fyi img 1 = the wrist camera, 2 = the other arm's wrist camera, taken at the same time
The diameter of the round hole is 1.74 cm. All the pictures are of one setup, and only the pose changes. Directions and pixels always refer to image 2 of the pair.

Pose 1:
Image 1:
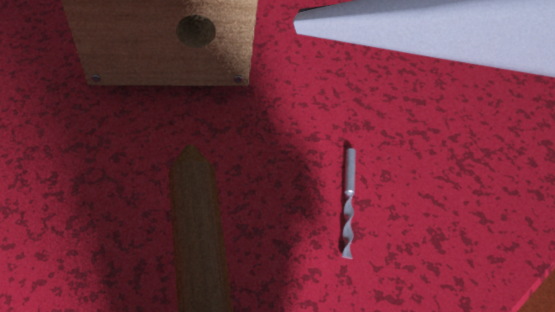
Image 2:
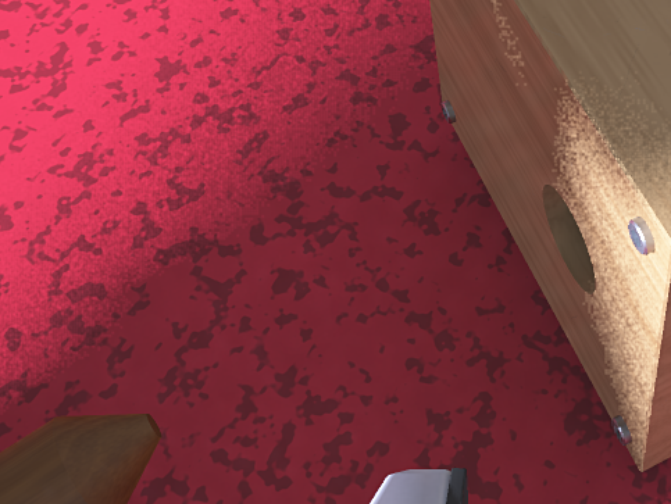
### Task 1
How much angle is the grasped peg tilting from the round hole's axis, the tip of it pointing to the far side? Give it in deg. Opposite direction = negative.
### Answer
-5

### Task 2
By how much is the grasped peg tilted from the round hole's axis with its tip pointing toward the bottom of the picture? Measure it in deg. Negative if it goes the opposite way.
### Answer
-10
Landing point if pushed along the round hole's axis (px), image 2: [565, 240]

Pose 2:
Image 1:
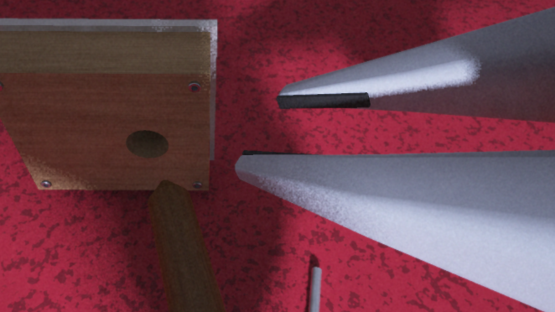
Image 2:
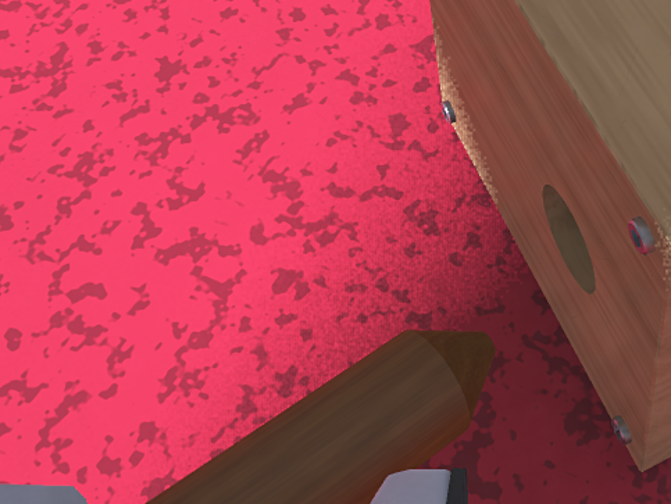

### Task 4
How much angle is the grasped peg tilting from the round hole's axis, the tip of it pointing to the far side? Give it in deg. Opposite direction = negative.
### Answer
15

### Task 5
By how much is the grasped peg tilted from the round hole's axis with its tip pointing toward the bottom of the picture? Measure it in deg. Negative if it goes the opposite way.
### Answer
-9
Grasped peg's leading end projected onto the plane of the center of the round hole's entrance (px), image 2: [593, 293]

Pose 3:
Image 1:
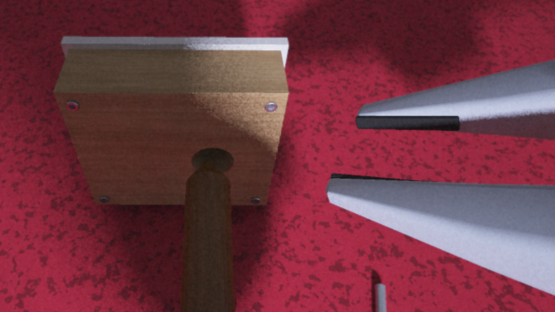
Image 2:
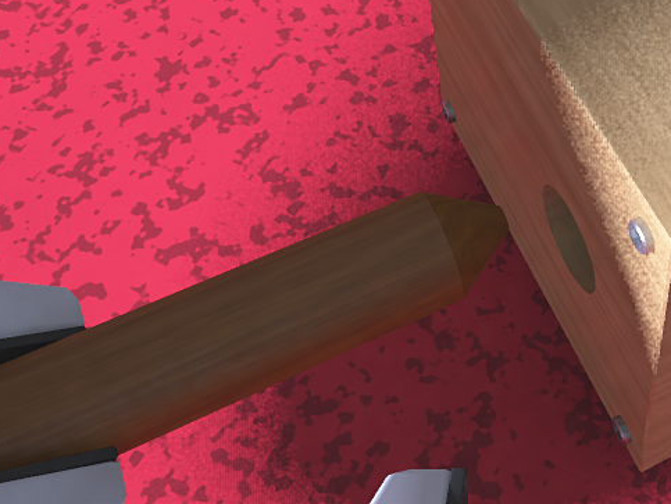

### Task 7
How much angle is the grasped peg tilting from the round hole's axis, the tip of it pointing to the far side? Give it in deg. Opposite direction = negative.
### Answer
0

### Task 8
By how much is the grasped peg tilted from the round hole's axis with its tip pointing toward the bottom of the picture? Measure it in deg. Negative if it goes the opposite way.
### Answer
0
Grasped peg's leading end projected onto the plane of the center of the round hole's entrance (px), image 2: [563, 192]
